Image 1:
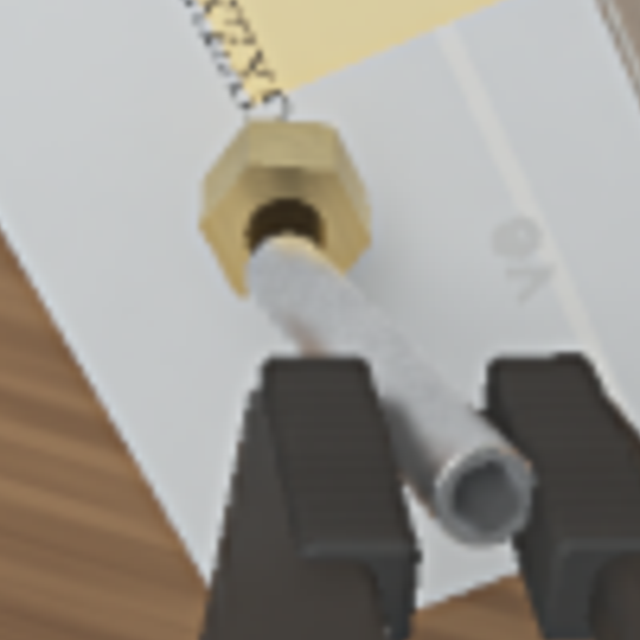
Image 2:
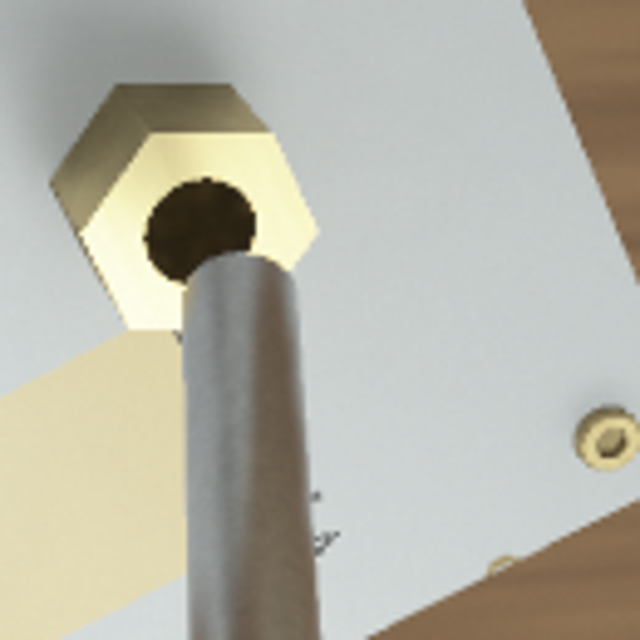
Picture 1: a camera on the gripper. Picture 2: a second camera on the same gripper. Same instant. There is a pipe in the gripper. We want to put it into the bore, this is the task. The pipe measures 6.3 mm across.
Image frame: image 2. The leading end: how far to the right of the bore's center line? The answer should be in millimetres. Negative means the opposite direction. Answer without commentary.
0.1
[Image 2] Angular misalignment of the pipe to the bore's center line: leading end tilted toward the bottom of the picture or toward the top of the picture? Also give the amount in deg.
Up, 13°
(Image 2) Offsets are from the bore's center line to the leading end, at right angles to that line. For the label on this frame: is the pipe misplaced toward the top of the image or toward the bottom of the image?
Bottom
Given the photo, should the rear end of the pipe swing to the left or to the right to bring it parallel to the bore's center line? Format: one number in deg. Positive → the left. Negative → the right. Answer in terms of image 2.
-13
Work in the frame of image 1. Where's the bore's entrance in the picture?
(285, 234)
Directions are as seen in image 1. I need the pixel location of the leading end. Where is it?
(285, 274)
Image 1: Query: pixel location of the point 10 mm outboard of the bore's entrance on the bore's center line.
(286, 295)
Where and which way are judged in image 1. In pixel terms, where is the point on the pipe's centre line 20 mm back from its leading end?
(354, 350)
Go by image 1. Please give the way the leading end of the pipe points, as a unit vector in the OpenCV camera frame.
[-0.12, -0.25, 0.96]
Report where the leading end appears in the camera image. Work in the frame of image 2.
(239, 299)
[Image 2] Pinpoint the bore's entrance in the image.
(200, 232)
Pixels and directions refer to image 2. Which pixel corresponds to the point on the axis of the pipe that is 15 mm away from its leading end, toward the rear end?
(247, 469)
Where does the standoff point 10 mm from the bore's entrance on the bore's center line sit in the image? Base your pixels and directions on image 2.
(248, 298)
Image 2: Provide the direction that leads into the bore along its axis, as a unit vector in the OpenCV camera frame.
[-0.11, -0.45, 0.89]
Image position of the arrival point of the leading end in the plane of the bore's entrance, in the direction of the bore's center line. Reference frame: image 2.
(201, 245)
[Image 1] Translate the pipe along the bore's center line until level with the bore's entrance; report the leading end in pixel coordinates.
(285, 225)
